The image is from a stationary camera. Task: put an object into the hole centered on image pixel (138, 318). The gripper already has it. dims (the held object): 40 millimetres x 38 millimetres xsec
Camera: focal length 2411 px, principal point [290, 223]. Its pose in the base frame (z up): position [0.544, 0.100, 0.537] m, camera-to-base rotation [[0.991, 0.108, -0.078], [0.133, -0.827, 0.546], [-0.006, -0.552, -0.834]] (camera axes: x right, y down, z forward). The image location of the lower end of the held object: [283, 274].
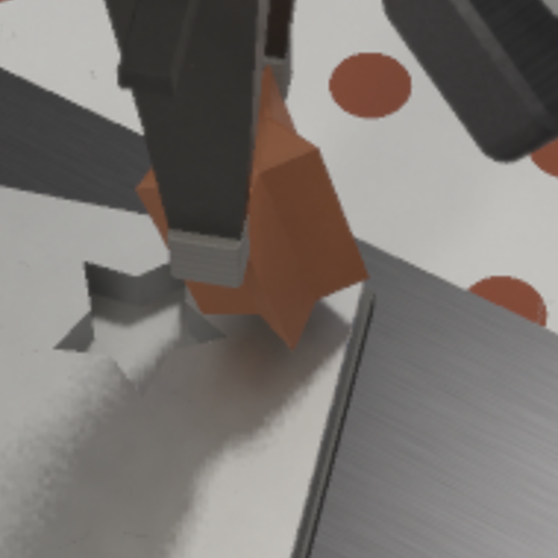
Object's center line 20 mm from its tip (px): [264, 233]
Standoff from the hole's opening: 8 mm
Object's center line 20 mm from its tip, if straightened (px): [282, 227]
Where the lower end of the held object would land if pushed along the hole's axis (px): [283, 293]

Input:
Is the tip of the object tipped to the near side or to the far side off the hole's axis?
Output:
Far side

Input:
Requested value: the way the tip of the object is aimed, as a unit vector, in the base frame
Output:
[0.19, 0.09, -0.98]

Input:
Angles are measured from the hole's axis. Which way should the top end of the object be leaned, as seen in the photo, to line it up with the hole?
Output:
Right

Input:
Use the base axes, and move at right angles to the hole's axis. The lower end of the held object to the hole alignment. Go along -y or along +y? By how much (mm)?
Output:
11 mm -y

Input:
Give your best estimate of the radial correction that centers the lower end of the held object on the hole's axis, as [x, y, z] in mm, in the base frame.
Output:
[-32.8, -11.3, 0.0]

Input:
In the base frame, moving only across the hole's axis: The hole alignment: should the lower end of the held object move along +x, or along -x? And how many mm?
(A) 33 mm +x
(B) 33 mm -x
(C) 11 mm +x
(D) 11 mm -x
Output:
B

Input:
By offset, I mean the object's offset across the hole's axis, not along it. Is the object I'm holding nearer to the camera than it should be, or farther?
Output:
It's farther than it should be.

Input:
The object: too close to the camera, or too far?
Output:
Too far

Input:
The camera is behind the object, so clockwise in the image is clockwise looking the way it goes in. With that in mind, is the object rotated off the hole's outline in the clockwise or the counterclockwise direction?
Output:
It's rotated off in the counterclockwise direction.
